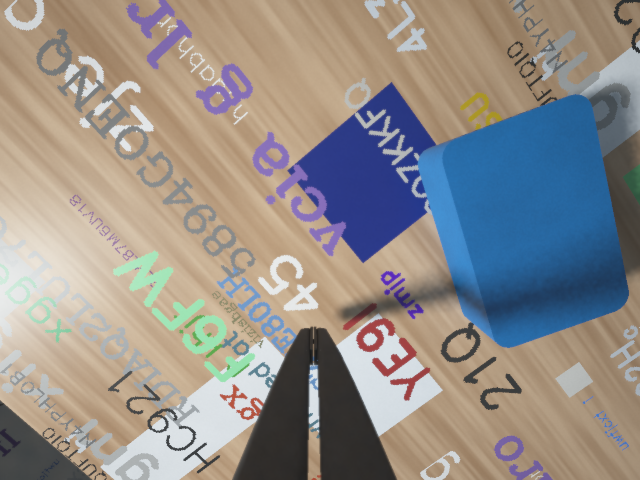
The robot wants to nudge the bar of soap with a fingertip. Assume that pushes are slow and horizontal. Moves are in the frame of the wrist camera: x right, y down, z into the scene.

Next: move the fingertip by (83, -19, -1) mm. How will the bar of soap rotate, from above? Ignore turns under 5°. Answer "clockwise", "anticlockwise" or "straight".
anticlockwise
